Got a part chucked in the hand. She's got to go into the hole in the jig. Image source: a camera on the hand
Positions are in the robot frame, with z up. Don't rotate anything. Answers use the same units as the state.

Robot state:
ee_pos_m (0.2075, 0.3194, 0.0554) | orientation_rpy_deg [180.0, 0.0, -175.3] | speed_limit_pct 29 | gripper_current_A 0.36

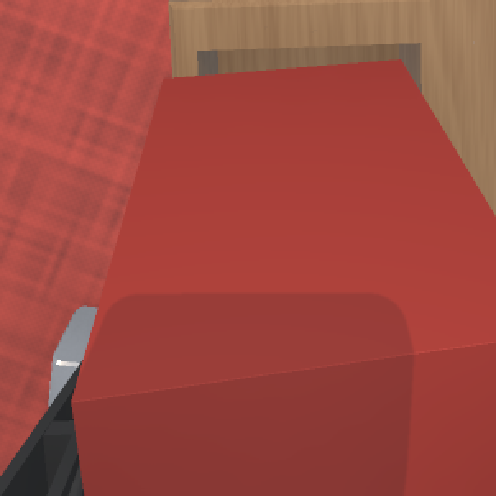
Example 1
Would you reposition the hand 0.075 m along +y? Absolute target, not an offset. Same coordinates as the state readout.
(0.2075, 0.3944, 0.0554)

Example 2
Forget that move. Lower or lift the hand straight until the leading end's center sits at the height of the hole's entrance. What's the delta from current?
(0.0000, 0.0000, -0.0073)
